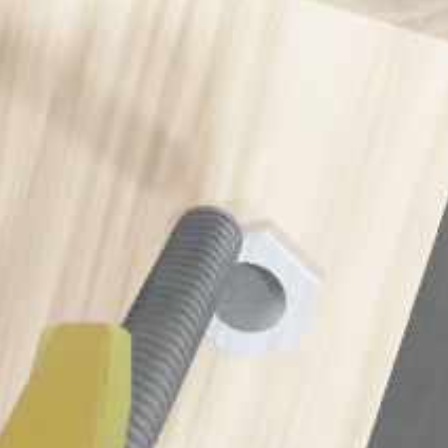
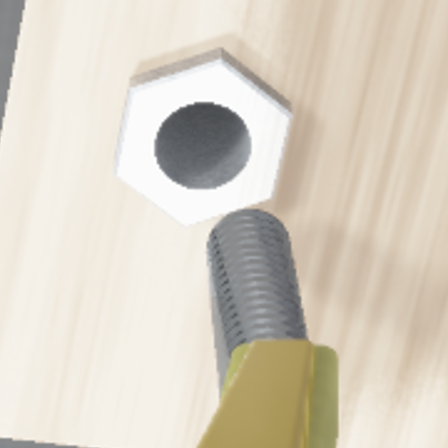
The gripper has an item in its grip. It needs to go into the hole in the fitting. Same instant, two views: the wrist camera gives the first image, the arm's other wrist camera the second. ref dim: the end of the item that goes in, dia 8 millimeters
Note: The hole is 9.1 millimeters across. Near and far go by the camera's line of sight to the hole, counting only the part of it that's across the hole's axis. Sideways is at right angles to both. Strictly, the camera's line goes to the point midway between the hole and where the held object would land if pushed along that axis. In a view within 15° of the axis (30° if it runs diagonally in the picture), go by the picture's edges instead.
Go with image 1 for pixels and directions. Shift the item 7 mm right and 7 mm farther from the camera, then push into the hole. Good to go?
Yes. It's already straight, so go ahead.
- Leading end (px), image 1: (209, 235)
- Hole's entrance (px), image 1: (247, 297)
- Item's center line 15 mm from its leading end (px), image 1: (175, 304)
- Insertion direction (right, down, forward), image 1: [0.17, -0.32, 0.93]
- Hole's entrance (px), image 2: (203, 146)
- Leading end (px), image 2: (247, 244)
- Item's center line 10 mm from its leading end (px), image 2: (254, 295)
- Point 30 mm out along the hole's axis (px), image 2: (210, 306)
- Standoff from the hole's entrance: 3 mm
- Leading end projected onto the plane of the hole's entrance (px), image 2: (246, 230)
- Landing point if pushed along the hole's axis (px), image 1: (215, 223)
